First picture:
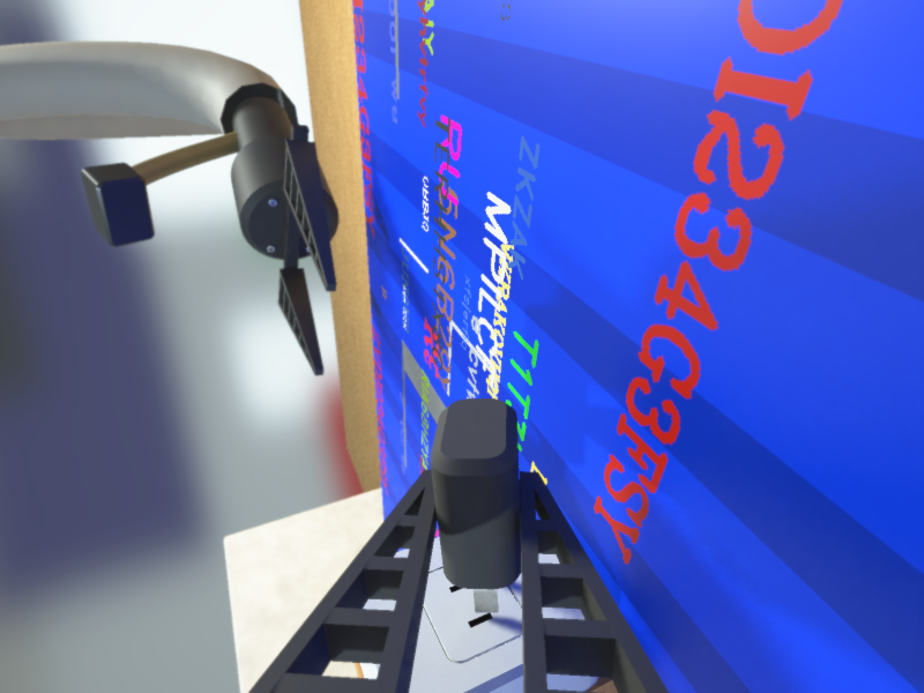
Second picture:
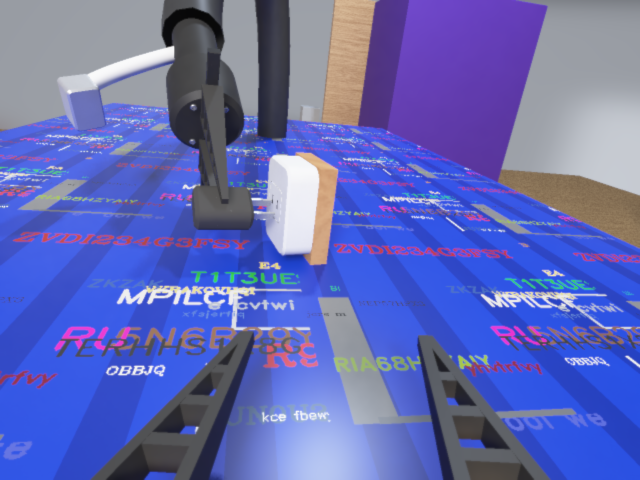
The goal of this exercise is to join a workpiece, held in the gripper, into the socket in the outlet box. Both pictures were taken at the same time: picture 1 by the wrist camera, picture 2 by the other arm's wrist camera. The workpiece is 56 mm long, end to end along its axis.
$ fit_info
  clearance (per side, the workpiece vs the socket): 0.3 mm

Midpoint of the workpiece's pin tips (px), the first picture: [487, 591]
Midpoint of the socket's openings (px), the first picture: [470, 602]
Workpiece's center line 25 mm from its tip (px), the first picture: [482, 524]
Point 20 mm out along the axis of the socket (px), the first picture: [467, 548]
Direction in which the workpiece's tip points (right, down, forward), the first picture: [0.07, 0.91, 0.42]
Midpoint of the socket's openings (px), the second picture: [274, 201]
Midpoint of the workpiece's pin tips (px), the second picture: [272, 209]
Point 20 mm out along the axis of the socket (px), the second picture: [247, 202]
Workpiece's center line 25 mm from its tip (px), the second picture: [238, 208]
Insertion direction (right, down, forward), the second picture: [0.93, -0.04, 0.37]
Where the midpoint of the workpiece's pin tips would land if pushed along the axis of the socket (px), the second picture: [274, 209]
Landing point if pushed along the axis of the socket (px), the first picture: [487, 595]
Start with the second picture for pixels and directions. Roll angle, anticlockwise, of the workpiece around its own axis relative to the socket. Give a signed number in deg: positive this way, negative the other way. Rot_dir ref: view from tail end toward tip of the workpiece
-29.6
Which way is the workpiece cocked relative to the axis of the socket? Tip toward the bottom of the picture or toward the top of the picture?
Down
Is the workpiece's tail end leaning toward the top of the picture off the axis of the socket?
Yes
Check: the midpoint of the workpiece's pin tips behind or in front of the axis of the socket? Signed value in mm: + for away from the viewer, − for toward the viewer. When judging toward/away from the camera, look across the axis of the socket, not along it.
1.8
